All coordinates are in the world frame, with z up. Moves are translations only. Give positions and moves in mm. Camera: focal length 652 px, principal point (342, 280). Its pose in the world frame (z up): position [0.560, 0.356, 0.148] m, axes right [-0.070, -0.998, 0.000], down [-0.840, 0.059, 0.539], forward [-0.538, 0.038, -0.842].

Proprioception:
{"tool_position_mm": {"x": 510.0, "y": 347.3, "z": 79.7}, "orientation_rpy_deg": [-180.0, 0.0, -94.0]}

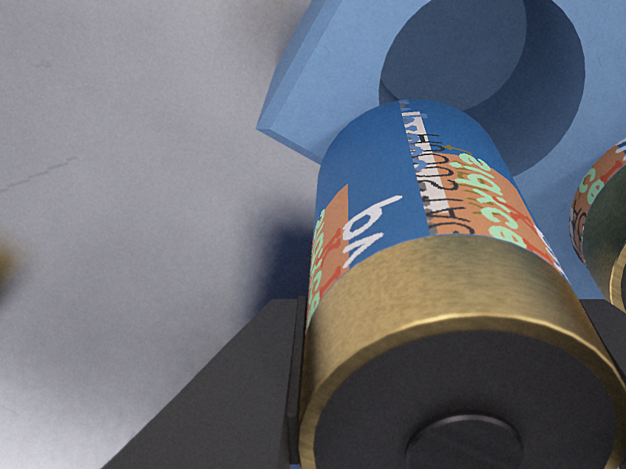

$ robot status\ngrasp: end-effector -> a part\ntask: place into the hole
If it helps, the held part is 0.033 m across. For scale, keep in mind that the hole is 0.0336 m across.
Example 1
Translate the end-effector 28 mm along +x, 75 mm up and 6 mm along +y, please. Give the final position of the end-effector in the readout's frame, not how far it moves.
{"x": 538.0, "y": 353.3, "z": 154.7}
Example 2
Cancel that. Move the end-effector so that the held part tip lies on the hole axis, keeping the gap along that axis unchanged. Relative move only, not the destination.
{"x": 16.7, "y": -11.9, "z": 0.0}
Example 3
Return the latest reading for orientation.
[-180.0, 0.0, -94.0]
